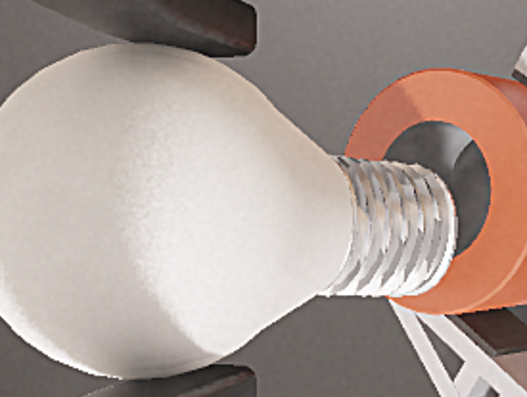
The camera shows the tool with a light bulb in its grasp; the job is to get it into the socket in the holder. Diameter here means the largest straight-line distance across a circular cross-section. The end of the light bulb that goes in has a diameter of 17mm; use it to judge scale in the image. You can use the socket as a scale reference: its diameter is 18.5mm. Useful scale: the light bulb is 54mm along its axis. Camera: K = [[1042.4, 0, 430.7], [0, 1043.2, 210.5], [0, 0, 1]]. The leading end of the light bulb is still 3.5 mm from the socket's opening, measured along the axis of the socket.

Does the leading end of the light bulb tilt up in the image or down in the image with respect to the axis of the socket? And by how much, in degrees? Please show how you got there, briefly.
Leading end at [414, 231]
50 mm back along its center line: [23, 201]
If it were straight, that would be at [75, 240]
The difference has a component of 37.8 px up in the image
At about 10.96 px/mm, that's 37.8 / 10.96 = 3.4 mm
Its rear end leans asin(3.4 / 50) = 4° that way, so its leading end points down in the image
So: down, 4°

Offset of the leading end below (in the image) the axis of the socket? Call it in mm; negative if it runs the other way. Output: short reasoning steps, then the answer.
Leading end at [414, 231], socket at [431, 191]
Gap along the axis ≈ 3.5 mm
Pushed straight in, it lands at [430, 230]
Its miss has a component of 39.3 px down in the image
Scale that way ≈ 7.71 px/mm
Offset = 39.3 / 7.71 = 5.1 mm
So: 5.1

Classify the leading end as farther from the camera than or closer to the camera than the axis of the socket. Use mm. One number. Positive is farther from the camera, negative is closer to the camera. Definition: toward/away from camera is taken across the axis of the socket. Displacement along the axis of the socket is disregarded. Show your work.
Leading end at [414, 231], socket at [431, 191]
Gap along the axis ≈ 3.5 mm
Pushed straight in, it lands at [430, 230]
Its miss has a component of 0.4 px farther from the camera
Scale that way ≈ 6.24 px/mm
Offset = 0.4 / 6.24 = 0.1 mm
So: 0.1

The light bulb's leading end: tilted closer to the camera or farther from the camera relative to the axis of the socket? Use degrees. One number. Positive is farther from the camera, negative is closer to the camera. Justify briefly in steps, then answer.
If it were straight, the light bulb would be seen about 37° from end-on
It's seen about 48° from end-on
Its rear end leans 48 - 37 = 11° farther from the camera, so its leading end points closer to the camera
So: -11

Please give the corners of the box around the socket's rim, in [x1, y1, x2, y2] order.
[375, 120, 491, 262]

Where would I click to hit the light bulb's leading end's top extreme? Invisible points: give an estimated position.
[417, 171]

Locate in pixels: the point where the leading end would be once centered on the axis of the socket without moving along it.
[415, 191]

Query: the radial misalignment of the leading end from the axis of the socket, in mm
5.1 mm
